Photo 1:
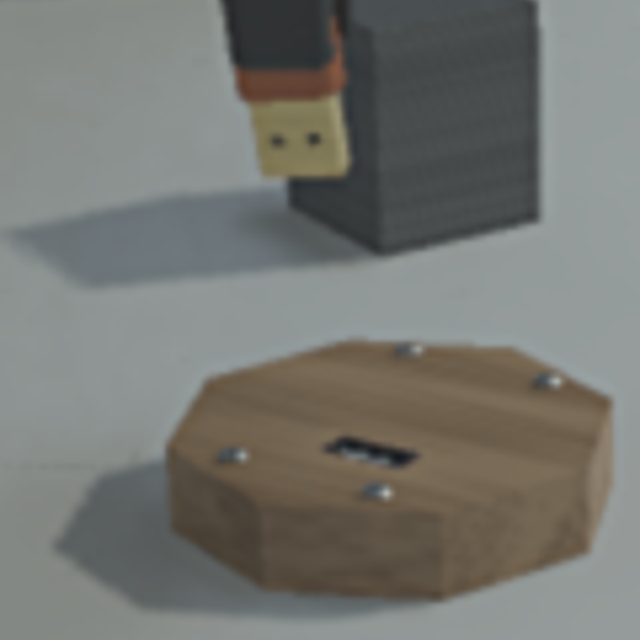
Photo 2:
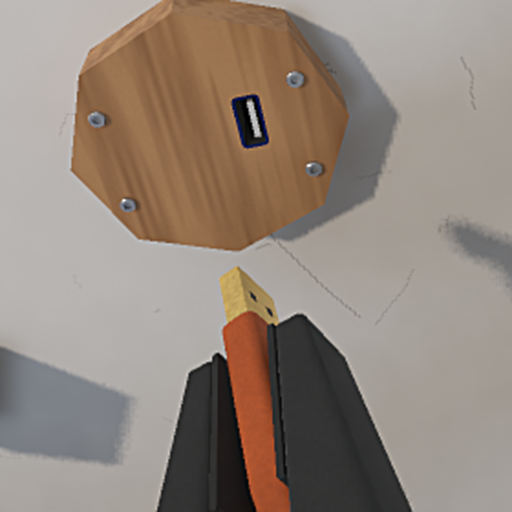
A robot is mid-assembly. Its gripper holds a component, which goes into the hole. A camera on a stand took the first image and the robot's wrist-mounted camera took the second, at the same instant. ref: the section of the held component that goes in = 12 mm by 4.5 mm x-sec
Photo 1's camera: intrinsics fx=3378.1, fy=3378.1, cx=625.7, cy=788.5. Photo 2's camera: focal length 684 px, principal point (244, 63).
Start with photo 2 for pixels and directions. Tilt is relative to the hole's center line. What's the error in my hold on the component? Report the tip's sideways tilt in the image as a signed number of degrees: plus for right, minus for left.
-8.4°

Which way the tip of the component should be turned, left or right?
It should be turned to the right.

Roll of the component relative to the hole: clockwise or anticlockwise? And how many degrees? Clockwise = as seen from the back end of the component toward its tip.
anticlockwise, 23.7°

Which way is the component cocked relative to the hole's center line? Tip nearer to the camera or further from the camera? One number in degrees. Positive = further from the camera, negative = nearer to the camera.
-0.7

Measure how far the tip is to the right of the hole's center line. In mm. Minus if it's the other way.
-2.5

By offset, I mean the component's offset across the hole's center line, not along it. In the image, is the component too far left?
Yes

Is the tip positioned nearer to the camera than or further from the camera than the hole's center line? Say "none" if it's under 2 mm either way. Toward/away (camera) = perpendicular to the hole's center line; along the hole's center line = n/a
further

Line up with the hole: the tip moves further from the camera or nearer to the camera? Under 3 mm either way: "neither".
nearer

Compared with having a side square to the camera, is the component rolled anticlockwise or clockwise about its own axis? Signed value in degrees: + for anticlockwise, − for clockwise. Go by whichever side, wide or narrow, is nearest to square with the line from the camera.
26.0
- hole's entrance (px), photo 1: (370, 452)
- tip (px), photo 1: (305, 170)
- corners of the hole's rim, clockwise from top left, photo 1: (325, 449), (344, 437), (416, 455), (397, 467)
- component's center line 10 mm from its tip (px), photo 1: (293, 105)
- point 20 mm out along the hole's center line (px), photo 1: (365, 322)
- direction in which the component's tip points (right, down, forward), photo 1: [0.10, 0.81, 0.58]
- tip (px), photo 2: (246, 288)
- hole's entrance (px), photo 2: (250, 121)
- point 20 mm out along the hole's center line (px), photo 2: (253, 171)
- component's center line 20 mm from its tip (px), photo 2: (267, 376)
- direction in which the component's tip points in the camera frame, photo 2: [-0.17, -0.44, 0.88]
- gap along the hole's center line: 38.9 mm
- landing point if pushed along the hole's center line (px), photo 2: (242, 169)
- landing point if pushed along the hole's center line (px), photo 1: (317, 423)

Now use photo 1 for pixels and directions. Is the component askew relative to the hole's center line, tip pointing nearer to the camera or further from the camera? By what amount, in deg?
further, 5.4°

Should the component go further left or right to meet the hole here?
right

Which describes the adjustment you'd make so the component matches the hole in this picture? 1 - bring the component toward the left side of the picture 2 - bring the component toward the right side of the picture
2

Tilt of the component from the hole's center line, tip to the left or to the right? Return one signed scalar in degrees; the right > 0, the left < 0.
6.5

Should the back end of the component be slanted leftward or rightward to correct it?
It should be slanted rightward.
